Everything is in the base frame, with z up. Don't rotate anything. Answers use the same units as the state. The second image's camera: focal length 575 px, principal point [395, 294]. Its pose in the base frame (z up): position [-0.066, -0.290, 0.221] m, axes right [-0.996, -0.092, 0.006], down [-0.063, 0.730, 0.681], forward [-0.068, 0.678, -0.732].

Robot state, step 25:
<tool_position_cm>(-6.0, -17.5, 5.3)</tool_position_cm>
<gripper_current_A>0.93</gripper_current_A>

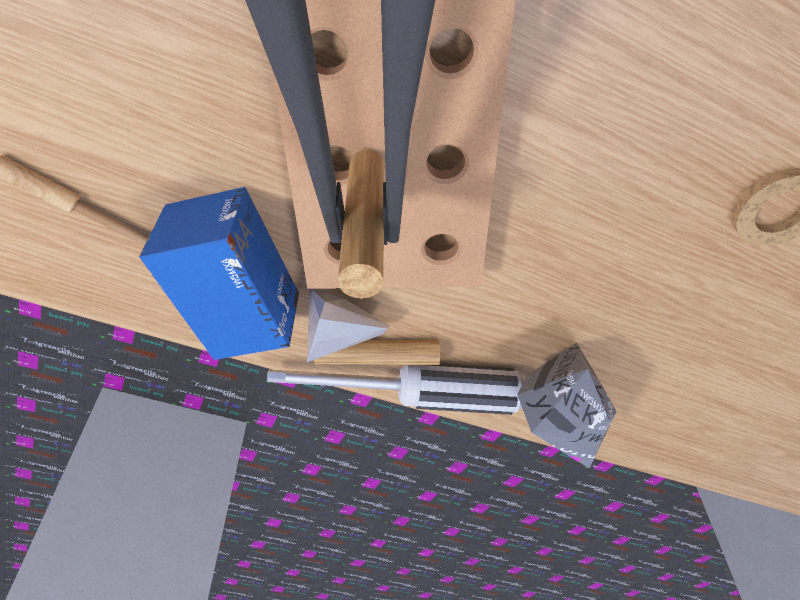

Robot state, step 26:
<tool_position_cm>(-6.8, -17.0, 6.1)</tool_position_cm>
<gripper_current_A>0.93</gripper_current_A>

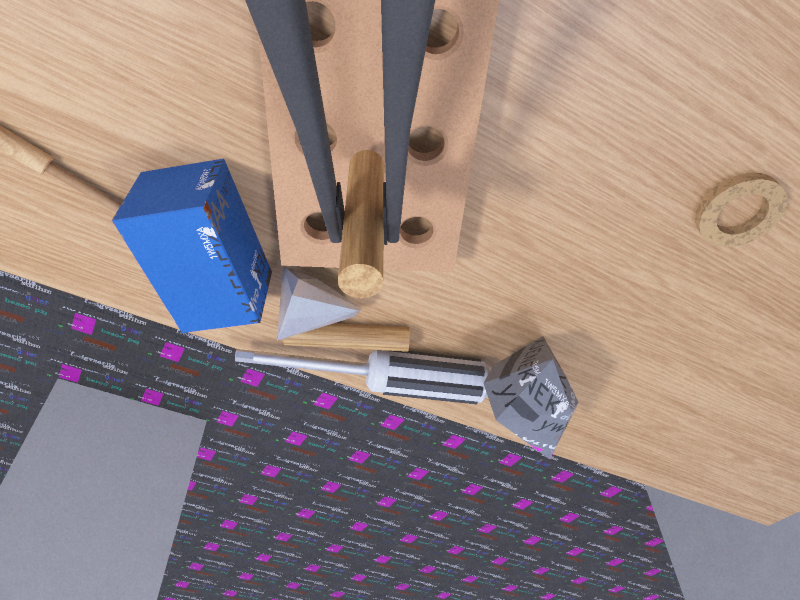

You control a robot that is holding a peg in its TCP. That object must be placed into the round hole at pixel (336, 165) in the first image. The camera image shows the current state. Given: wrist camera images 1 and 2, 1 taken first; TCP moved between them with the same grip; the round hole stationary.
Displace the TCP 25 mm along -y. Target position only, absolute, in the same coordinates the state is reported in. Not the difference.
(-6.8, -19.5, 6.1)
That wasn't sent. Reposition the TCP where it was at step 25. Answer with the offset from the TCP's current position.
(0.8, -0.5, -0.8)
